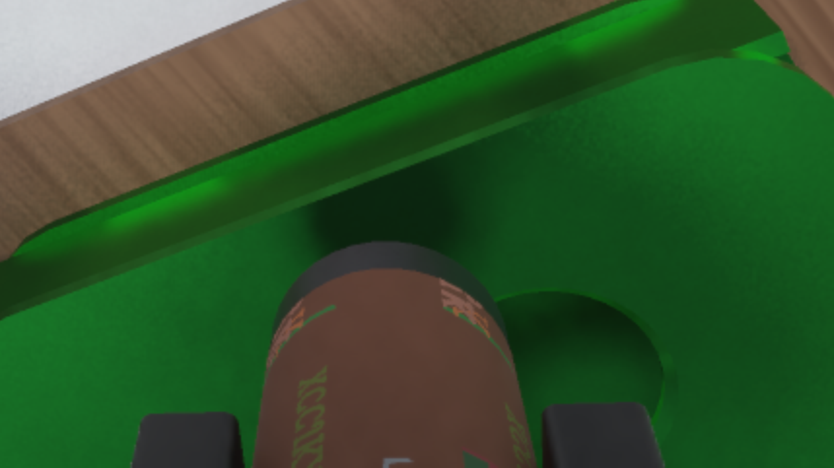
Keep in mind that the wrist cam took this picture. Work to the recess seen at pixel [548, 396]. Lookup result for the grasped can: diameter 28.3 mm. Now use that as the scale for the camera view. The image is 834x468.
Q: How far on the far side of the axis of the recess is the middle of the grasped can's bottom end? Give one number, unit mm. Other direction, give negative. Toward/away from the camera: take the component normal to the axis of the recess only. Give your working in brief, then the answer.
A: Leading end at x=388, y=341, recess at x=548, y=396
Gap along the axis ≈ 13.1 mm
Pushed straight in, it lands at x=385, y=280
Its miss has a component of 130.8 px nearer to the camera
Scale that way ≈ 6.42 px/mm
Offset = 130.8 / 6.42 = 20.4 mm
=> -20.4

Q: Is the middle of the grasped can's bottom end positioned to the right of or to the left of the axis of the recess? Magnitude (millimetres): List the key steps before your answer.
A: Leading end at x=388, y=341, recess at x=548, y=396
Gap along the axis ≈ 13.1 mm
Pushed straight in, it lands at x=385, y=280
Its miss has a component of 145.3 px to the left
Scale that way ≈ 7.58 px/mm
Offset = 145.3 / 7.58 = 19.2 mm
=> 19.2 mm left

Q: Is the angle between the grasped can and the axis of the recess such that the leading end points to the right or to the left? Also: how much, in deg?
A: 1 deg left

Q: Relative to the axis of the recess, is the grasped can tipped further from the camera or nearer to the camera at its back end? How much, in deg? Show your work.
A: If it were straight, the grasped can would be seen about 36° from end-on
It's seen about 31° from end-on
Its back end leans 36 - 31 = 5° nearer to the camera, so its leading end points further from the camera
=> 5 deg nearer

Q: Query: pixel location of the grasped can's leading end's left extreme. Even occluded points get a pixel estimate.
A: x=289, y=351

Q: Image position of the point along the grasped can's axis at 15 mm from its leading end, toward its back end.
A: x=391, y=415

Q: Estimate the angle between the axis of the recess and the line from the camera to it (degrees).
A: 39

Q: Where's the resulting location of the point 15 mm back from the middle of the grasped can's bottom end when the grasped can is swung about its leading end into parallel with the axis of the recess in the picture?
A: x=391, y=426

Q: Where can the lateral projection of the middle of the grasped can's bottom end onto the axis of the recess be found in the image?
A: x=565, y=465
